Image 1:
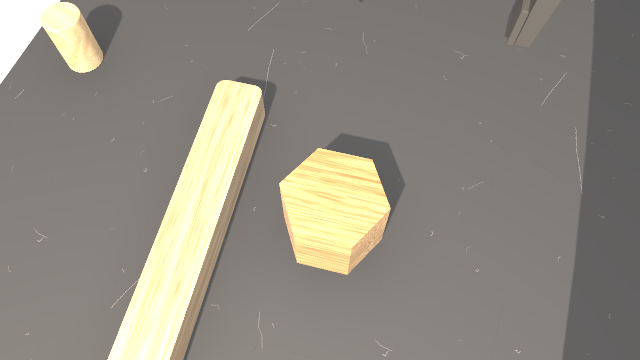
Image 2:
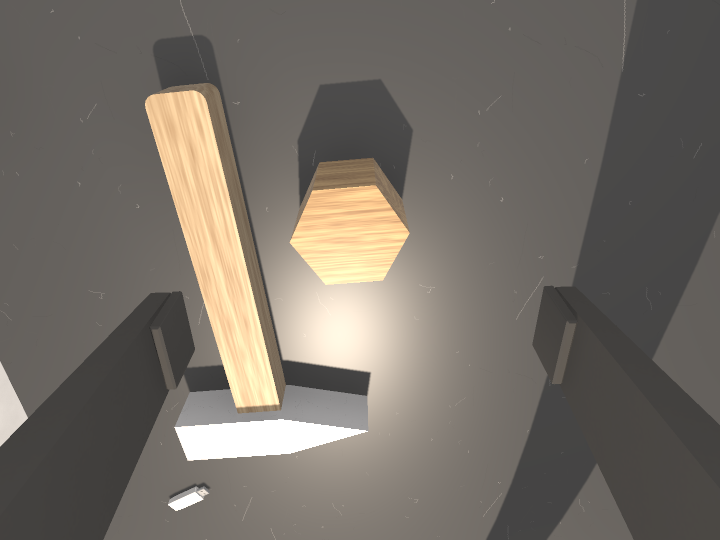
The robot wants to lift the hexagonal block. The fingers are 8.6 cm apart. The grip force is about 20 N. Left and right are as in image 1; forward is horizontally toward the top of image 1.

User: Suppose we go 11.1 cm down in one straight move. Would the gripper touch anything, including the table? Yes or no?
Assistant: No
